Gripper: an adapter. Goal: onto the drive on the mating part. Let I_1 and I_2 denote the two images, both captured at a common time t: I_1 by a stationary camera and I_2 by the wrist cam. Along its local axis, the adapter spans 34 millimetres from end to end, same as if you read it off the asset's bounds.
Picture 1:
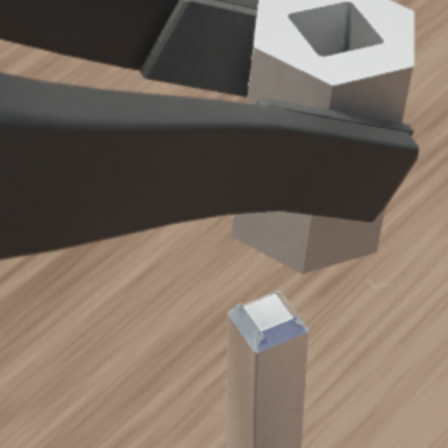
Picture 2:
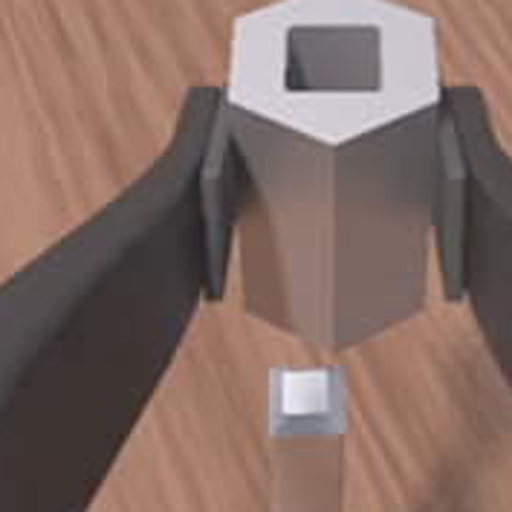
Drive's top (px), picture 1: (268, 312)
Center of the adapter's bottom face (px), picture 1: (305, 217)
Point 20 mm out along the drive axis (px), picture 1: (271, 220)
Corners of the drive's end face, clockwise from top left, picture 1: (233, 304), (278, 286), (303, 320), (258, 339)
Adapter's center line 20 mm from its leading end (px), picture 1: (322, 110)
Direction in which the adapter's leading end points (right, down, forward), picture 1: [-0.15, 0.77, 0.63]
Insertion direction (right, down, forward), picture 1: [-0.07, 0.74, 0.67]
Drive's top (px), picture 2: (305, 392)
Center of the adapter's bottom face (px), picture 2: (334, 269)
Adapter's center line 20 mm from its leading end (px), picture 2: (333, 151)
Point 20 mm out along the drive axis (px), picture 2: (303, 307)
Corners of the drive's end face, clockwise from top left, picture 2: (274, 365), (335, 363), (337, 420), (275, 422)
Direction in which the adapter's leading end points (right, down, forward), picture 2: [0.00, 0.79, 0.62]
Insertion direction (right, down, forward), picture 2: [0.00, 0.73, 0.69]
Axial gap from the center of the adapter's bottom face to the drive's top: 22.4 mm
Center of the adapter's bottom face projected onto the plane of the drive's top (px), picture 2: (333, 366)
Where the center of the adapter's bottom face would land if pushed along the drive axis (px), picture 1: (300, 320)
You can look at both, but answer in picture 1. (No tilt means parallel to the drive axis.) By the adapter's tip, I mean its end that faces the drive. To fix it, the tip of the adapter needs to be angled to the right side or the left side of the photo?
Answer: It needs to be angled to the right side.
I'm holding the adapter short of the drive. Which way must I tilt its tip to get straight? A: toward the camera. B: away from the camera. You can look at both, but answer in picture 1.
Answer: B
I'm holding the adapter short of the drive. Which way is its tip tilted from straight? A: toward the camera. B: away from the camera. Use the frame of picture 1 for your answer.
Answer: A
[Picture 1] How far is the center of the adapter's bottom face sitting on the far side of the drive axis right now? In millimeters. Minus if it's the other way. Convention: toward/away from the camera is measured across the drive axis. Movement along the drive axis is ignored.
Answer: -1.4
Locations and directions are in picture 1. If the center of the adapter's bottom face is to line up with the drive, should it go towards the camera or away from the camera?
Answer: Away
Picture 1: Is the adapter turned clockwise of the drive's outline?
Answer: Yes.
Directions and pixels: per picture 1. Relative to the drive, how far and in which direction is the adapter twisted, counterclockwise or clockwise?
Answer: It's twisted 2° clockwise.
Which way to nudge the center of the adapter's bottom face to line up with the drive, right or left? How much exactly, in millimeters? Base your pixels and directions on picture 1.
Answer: 4.9 mm left
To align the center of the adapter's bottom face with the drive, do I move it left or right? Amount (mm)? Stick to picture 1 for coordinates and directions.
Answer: 4.9 mm left
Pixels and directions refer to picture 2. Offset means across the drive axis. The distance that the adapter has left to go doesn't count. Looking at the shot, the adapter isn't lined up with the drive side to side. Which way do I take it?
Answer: Left
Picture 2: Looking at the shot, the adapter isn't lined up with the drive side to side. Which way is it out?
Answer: Right
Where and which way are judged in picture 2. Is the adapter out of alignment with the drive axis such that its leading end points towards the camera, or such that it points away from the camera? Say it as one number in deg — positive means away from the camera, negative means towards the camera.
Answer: -5
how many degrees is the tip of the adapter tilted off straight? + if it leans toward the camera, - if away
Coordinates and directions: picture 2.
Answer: +5°
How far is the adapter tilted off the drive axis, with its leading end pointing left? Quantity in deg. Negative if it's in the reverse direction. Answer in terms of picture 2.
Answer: 0
